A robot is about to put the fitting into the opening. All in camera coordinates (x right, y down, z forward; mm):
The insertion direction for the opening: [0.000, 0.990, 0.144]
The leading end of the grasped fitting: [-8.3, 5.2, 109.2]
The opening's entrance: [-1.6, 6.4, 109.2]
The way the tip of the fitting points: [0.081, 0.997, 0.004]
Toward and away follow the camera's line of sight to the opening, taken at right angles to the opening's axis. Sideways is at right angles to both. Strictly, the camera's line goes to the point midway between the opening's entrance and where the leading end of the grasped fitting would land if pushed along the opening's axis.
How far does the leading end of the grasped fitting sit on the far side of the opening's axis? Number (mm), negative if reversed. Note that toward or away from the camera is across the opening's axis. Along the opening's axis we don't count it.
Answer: +0.4
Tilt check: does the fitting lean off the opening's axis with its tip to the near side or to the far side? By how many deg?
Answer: near side, 8°
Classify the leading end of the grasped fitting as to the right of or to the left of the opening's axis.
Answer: left
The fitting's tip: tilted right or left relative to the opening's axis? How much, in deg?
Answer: right, 4°
